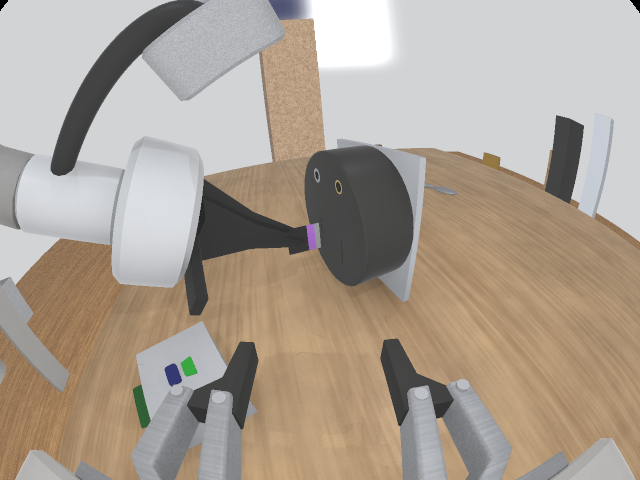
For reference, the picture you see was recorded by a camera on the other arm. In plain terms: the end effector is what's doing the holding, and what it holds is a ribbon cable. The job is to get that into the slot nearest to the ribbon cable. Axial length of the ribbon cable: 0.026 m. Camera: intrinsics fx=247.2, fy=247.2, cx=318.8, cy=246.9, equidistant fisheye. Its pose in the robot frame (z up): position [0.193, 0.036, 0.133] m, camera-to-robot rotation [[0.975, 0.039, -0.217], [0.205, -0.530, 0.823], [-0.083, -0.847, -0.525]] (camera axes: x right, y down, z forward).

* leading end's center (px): [319, 235]
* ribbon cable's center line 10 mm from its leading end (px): [307, 238]
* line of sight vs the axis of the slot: 71.2°
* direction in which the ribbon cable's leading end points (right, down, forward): [0.95, -0.23, 0.22]
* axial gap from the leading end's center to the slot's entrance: 3 mm
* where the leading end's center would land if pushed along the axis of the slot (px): [323, 234]
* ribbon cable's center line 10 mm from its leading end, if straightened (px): [308, 238]
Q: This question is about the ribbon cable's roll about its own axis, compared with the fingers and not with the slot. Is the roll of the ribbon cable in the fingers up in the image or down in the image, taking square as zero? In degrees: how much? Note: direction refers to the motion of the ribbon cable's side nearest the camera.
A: 22.2° up
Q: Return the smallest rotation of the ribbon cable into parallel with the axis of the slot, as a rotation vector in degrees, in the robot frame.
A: [0, 0, 5]
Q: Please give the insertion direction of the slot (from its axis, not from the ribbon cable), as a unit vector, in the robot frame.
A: [0.82, 0.57, 0.00]
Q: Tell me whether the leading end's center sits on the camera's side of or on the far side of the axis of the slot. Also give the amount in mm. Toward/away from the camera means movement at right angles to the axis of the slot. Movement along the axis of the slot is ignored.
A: Hard to tell from this view: probably between 9 mm to the camera's side and 2 mm to the far side. A closer look or another angle would help.
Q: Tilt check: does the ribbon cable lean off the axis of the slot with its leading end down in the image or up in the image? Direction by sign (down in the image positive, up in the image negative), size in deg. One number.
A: 2.6
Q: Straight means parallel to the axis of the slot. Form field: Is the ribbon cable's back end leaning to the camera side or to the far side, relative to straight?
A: The back end leans 4.3° to the far side.
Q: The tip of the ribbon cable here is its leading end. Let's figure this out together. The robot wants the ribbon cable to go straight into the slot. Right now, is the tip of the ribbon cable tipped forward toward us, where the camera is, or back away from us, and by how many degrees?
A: Forward toward us, 4.3 degrees.
